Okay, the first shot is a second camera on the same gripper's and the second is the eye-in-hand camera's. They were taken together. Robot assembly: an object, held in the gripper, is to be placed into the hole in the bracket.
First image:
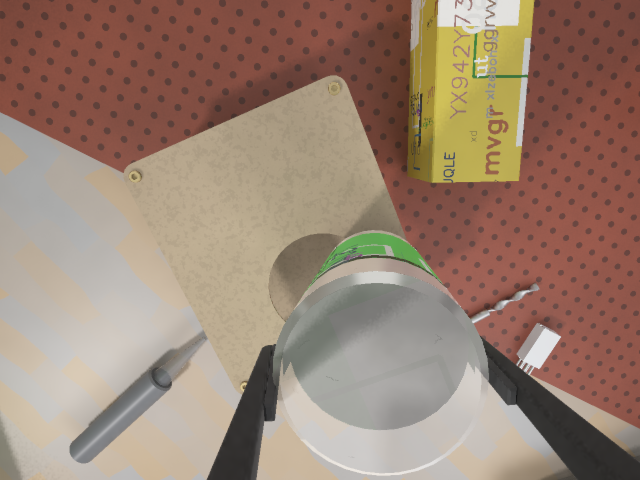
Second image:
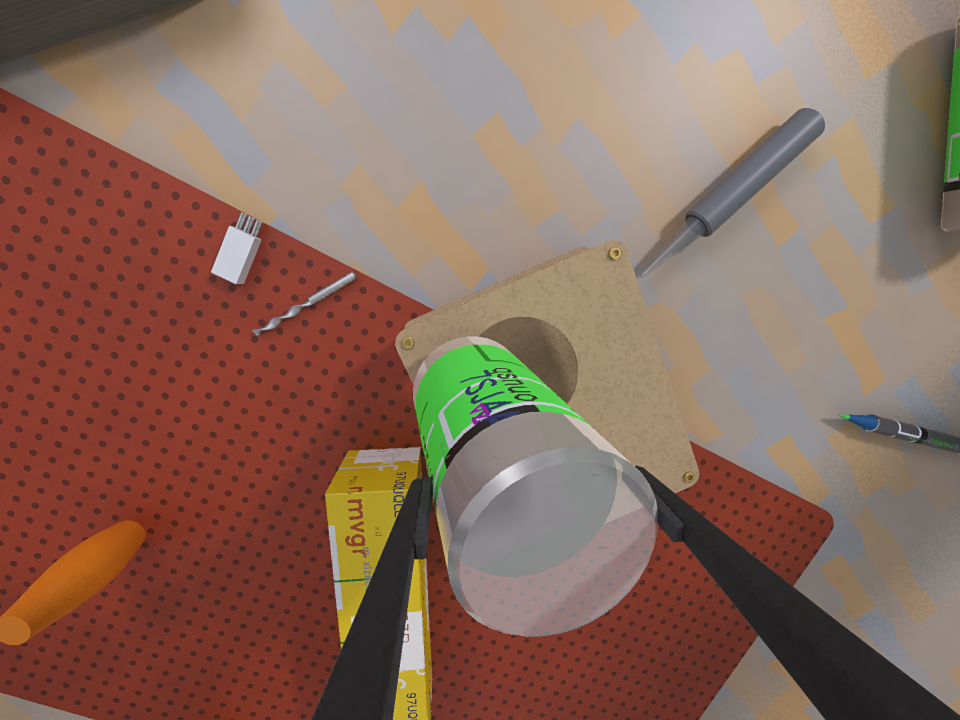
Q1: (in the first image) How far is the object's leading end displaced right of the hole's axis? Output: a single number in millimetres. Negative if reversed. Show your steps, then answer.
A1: Leading end at [374, 281], hole at [322, 286]
Gap along the axis ≈ 6.5 mm
Pushed straight in, it lands at [372, 276]
Its miss has a component of 50.4 px right
Scale that way ≈ 2.19 px/mm
Offset = 50.4 / 2.19 = 23.0 mm
=> 23.0
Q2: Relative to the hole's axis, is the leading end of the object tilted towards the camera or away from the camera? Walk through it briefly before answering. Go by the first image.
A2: If it were straight, the object would be seen about 20° from end-on
It's seen about 12° from end-on
Its rear end leans 20 - 12 = 8° towards the camera, so its leading end points away from the camera
=> away
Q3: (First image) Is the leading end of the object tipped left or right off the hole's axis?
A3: right
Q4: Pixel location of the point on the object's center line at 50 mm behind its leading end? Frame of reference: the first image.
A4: [375, 314]
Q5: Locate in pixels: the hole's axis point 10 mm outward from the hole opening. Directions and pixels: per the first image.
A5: [323, 293]
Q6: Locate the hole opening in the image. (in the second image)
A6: [521, 375]
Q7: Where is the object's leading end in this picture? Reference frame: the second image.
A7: [468, 390]
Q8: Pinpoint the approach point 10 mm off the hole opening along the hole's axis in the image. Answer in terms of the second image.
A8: [525, 380]
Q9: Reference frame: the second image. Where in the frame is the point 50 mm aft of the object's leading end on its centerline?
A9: [500, 446]
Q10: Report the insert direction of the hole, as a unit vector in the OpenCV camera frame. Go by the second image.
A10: [-0.09, -0.21, 0.97]
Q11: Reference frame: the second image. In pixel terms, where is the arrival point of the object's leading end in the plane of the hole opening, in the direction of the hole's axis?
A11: [468, 386]
